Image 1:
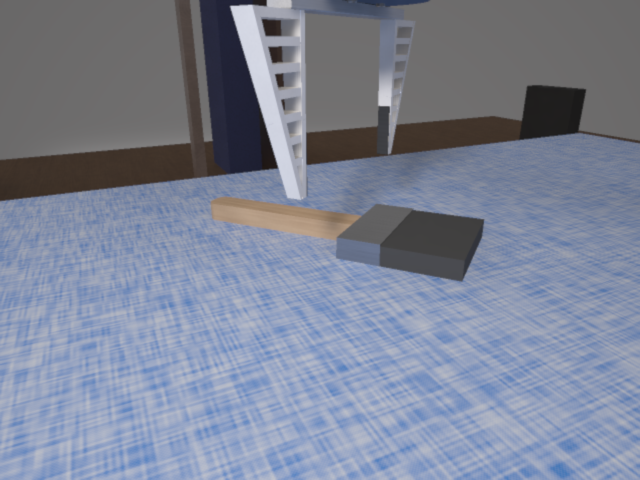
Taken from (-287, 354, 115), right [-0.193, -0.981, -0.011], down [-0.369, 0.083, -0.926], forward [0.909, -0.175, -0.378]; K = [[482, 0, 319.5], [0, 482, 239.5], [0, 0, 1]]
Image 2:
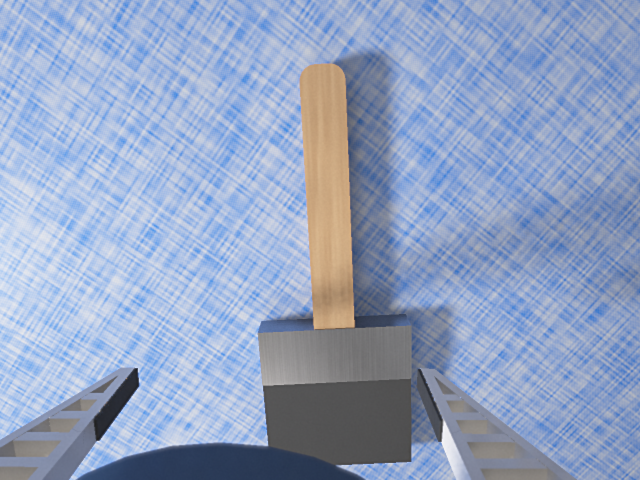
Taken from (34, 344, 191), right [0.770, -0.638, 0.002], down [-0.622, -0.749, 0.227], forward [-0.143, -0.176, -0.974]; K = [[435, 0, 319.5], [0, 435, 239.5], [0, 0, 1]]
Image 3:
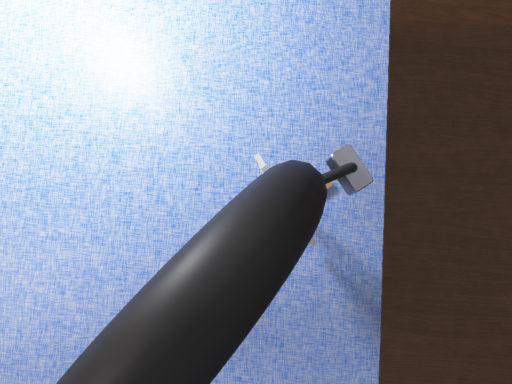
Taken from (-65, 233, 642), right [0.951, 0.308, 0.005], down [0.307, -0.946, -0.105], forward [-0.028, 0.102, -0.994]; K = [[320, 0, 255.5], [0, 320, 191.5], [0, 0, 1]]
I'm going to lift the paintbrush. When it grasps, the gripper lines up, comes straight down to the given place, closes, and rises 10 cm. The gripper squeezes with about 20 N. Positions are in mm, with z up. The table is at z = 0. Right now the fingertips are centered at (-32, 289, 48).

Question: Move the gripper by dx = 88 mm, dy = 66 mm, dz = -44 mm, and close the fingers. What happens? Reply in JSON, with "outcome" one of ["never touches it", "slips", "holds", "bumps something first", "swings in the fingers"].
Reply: {"outcome": "holds"}
